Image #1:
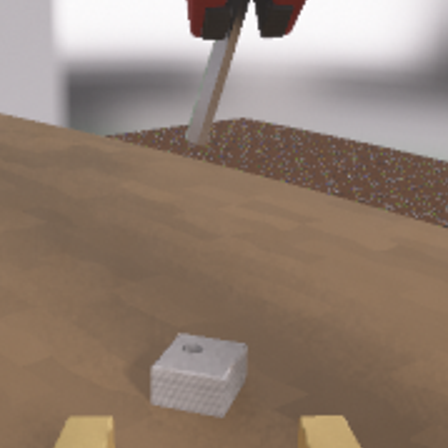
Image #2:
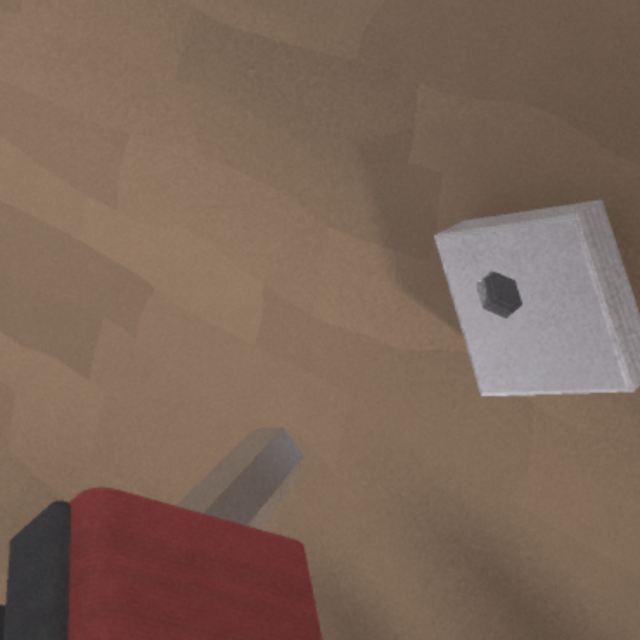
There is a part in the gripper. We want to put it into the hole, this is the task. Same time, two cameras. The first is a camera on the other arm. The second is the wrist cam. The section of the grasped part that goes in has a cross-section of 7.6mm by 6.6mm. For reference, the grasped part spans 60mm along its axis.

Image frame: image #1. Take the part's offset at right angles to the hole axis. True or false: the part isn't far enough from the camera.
True
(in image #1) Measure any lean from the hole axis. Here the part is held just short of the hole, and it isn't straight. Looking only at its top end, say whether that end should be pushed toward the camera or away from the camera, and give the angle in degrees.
Away from the camera, 4.1°
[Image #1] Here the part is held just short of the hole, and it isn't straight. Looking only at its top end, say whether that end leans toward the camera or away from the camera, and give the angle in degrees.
Toward the camera, 4.1°
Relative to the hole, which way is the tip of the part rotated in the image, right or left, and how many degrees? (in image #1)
Left, 15.3 degrees
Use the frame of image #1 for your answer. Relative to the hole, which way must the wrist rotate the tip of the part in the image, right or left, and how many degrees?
Right, 15.3 degrees
